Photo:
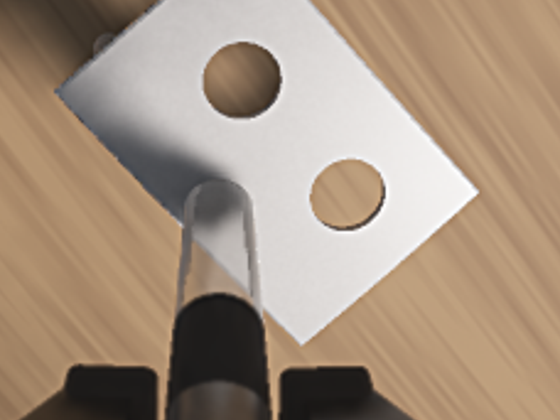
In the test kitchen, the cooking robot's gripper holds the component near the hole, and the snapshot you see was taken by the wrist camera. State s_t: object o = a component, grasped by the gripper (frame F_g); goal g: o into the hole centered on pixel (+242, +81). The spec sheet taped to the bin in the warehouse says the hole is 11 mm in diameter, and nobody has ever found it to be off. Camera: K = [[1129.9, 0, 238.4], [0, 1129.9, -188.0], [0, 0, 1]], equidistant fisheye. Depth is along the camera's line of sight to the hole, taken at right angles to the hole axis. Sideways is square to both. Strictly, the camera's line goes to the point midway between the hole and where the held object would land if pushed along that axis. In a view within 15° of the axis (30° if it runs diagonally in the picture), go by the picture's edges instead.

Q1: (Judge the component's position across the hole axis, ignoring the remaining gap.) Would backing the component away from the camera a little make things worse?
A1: Yes
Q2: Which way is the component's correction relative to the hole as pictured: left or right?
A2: Right
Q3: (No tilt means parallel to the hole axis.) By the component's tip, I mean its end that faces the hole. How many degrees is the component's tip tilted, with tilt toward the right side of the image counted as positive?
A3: 6°
